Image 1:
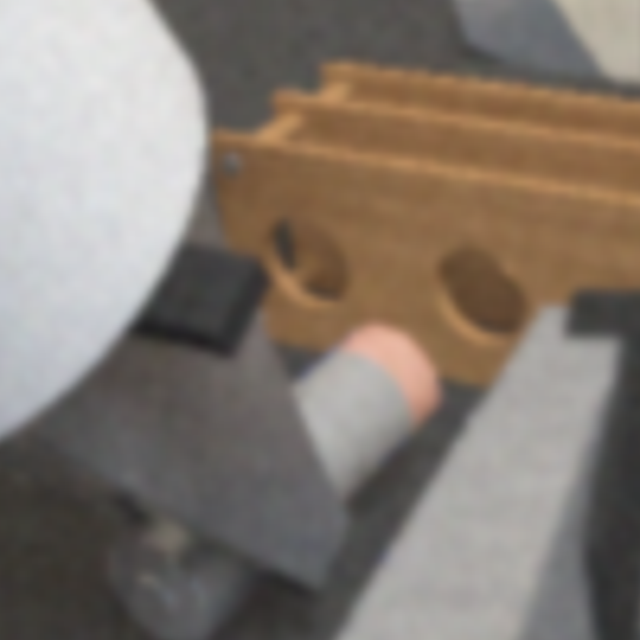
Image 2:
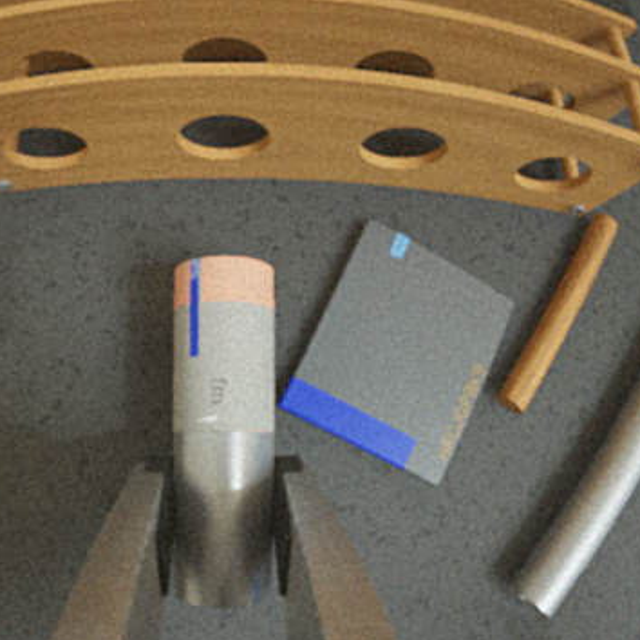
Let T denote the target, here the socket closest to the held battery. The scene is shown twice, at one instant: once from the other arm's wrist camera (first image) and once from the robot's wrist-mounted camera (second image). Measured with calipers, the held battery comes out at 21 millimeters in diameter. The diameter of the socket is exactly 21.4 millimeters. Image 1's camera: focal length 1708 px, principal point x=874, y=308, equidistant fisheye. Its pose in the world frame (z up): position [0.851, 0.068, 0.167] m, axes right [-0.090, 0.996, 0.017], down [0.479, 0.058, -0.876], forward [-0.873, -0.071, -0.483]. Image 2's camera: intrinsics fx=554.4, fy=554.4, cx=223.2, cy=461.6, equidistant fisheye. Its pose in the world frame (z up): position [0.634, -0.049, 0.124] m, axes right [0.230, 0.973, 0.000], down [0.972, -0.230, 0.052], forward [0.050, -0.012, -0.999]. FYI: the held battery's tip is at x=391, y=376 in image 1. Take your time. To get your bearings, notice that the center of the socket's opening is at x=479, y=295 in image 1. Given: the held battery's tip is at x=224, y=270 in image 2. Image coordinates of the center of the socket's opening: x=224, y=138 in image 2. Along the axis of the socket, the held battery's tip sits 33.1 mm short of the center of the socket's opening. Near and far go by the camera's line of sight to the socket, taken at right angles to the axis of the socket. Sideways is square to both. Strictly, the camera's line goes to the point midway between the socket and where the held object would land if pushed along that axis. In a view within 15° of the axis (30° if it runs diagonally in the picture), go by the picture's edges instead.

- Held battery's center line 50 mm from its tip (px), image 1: x=230, y=524
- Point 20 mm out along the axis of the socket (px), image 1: x=427, y=343
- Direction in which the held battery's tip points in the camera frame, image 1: [0.32, -0.45, 0.83]
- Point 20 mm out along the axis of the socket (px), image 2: x=224, y=214
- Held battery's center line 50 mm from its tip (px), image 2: x=223, y=503
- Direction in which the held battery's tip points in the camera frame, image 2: [0.00, -1.00, -0.05]
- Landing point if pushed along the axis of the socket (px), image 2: x=224, y=138
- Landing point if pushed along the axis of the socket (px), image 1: x=480, y=295
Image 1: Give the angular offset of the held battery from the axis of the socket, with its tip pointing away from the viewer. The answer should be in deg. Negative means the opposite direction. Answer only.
0
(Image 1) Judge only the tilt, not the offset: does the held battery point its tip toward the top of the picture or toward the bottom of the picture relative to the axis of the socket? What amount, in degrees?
0°
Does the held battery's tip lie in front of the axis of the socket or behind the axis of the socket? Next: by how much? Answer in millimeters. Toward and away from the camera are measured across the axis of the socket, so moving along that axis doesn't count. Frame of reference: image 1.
In front, 0.1 mm
